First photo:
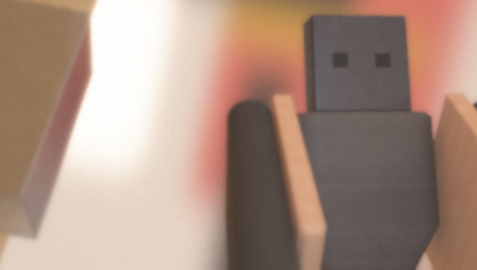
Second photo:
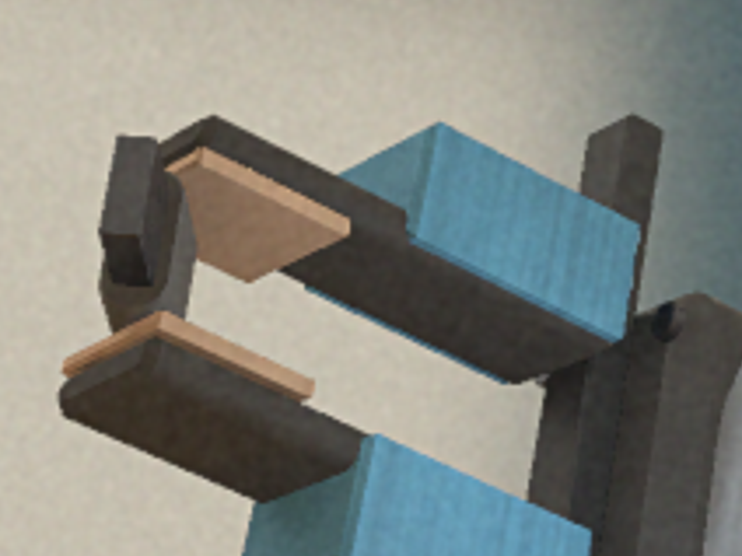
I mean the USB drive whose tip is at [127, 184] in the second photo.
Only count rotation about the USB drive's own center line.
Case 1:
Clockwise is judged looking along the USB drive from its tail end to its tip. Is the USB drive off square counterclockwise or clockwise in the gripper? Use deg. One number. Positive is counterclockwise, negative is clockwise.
-4

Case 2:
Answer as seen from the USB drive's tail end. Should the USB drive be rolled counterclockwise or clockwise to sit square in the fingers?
Counterclockwise

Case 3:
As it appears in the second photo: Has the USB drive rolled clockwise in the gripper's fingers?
No

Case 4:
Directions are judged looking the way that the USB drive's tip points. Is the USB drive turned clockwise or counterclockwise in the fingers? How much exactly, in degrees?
4 deg clockwise
